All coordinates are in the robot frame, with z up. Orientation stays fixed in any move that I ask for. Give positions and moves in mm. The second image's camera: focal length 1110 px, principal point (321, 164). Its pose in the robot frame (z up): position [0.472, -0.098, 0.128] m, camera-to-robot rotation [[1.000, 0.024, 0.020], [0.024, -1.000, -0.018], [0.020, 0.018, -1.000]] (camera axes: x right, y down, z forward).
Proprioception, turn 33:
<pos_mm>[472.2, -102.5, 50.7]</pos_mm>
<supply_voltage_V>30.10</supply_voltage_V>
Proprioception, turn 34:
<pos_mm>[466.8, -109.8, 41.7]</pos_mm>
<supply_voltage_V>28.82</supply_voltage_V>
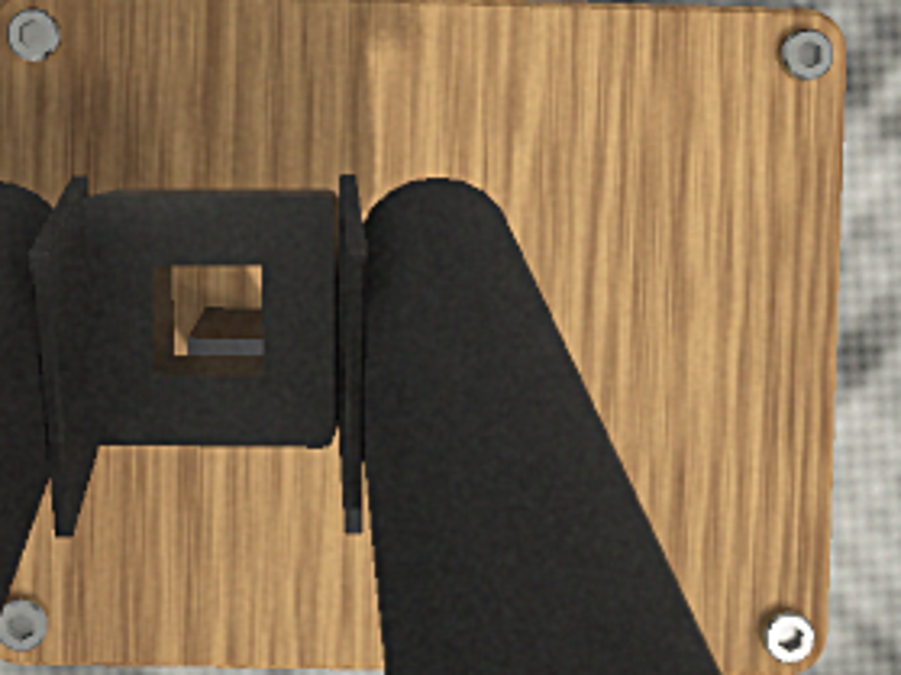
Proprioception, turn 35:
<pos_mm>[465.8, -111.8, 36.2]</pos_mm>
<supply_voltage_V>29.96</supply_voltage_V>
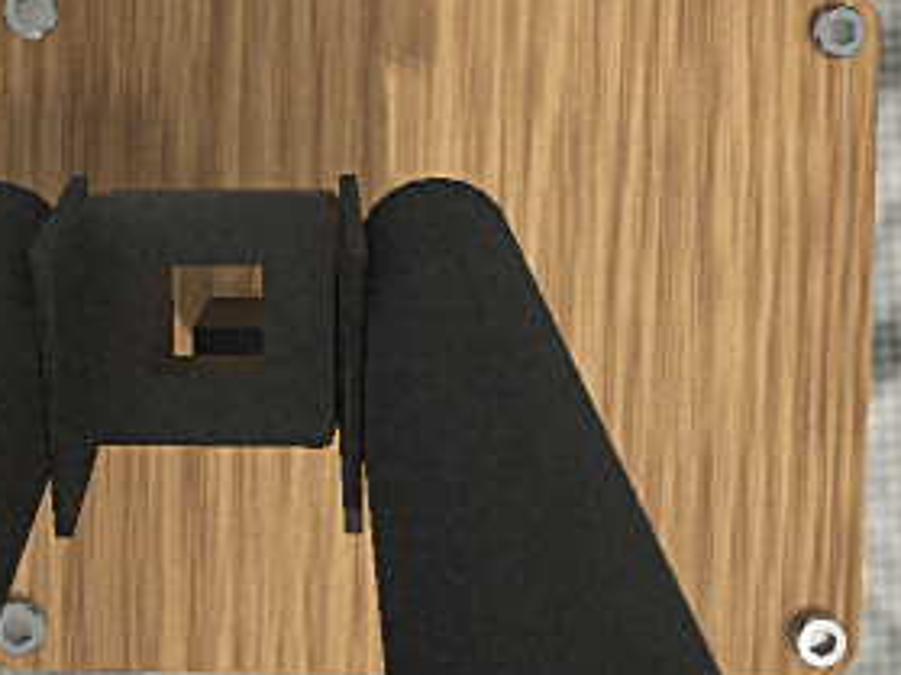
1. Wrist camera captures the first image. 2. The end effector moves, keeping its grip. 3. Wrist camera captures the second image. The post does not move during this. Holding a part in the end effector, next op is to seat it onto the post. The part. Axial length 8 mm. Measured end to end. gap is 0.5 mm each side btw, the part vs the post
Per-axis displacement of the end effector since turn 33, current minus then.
[-6.4, -9.3, -14.5]
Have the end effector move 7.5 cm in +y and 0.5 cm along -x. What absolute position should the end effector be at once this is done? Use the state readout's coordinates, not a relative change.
[460.8, -36.8, 36.2]
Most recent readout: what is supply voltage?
29.96 V
